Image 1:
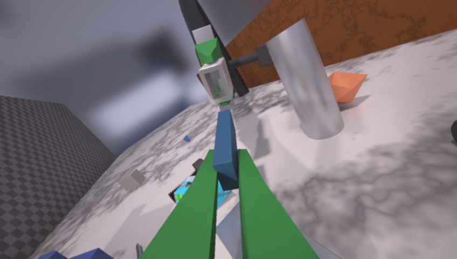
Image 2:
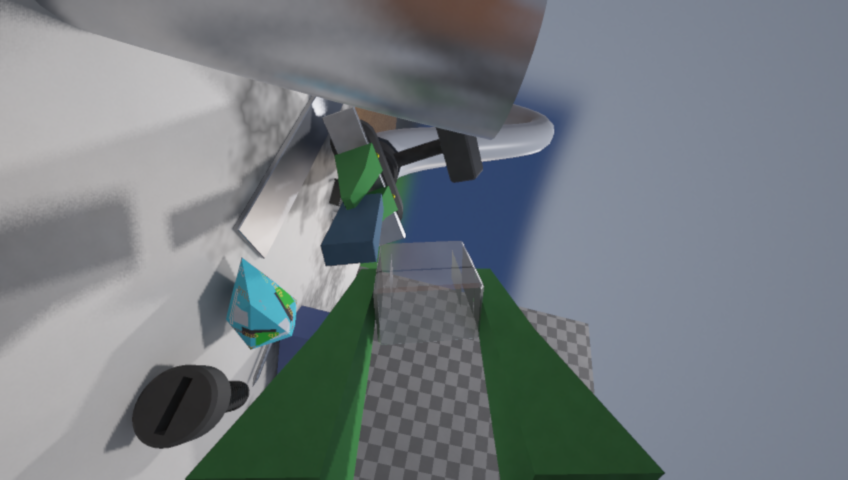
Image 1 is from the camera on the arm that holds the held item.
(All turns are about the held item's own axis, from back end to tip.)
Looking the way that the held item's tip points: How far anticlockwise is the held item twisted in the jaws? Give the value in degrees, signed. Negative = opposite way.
+14
